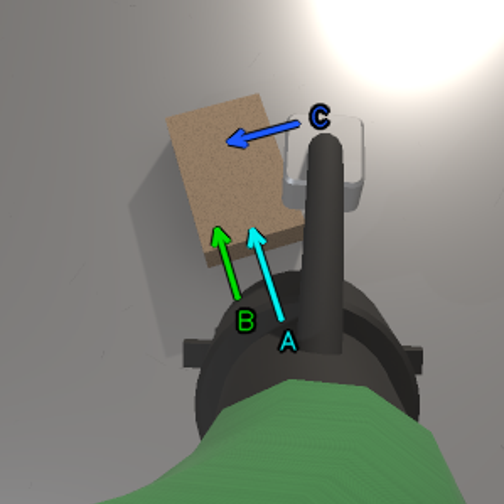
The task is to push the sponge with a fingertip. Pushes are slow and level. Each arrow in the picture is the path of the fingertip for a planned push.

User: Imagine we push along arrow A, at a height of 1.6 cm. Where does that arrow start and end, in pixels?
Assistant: From (281, 319) to (252, 230)

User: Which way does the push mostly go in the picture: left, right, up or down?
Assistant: up

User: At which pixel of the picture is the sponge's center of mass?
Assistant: (233, 178)

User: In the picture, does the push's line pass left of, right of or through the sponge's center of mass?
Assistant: Through it

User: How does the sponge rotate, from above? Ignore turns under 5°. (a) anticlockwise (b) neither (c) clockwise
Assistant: b
